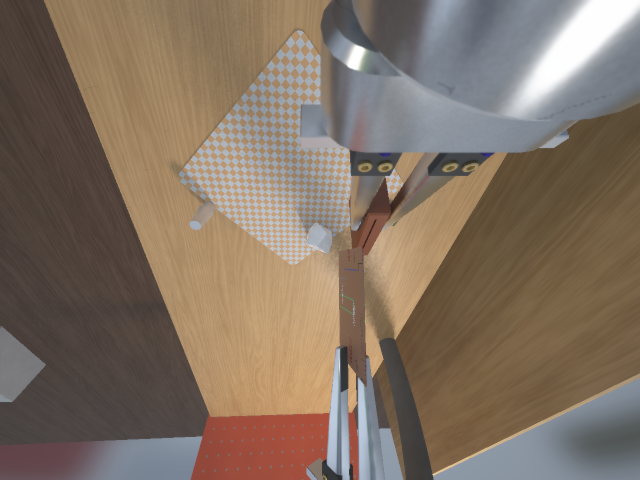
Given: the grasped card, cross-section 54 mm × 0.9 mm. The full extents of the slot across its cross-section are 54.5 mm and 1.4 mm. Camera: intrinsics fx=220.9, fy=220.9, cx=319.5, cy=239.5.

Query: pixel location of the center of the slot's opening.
(367, 237)
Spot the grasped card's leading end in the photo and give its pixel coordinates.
(348, 249)
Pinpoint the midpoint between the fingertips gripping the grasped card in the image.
(351, 350)
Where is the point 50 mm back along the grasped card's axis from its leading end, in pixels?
(350, 316)
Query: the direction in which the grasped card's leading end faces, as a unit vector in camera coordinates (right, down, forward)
[-0.01, -0.99, 0.11]
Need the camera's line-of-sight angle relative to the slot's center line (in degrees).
65.1°
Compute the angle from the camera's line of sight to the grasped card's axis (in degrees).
86.4°
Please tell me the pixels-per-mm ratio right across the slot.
1.3
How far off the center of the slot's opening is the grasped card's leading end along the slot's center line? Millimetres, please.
10.1 mm
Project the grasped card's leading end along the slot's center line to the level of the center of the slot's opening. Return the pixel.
(348, 237)
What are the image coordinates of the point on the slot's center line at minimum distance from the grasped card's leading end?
(369, 248)
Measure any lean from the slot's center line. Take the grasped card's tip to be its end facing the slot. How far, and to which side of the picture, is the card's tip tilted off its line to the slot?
3.1° to the right
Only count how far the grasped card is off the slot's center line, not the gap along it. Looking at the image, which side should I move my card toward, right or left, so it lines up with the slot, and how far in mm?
Right, 15.3 mm
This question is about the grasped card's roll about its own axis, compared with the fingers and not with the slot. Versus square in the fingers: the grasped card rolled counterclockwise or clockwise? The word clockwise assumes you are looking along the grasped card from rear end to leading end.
counterclockwise
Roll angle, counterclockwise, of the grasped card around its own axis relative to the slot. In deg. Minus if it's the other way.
-11.6
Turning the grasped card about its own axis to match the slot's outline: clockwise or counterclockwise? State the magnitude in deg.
counterclockwise, 11.6°
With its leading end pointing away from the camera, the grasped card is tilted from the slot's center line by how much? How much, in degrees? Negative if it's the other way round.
-18.4
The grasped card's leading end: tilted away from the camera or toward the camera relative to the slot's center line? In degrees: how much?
toward, 18.4°
